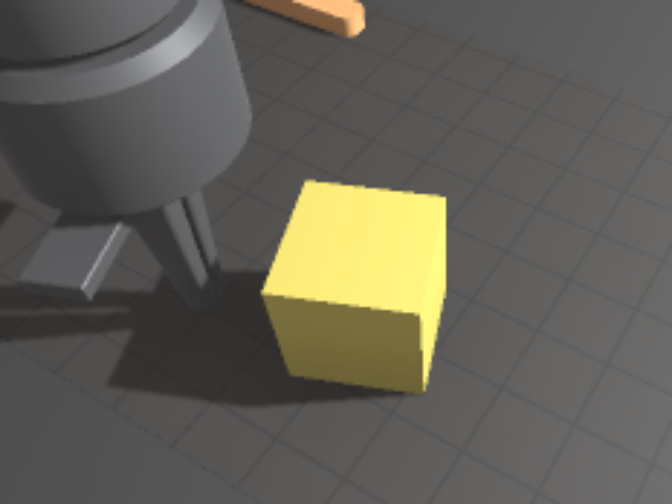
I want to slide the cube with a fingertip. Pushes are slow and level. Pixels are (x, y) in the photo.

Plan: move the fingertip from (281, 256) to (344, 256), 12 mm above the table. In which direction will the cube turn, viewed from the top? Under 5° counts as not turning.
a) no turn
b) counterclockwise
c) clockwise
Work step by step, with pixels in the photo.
In the photo, it goes mostly right.
The center of mass is at (365, 289). Projected to the push's height, it's at (368, 311).
The push's line passes above the center of mass.
Pushing right, above the center of mass, turns it clockwise.
Answer: c
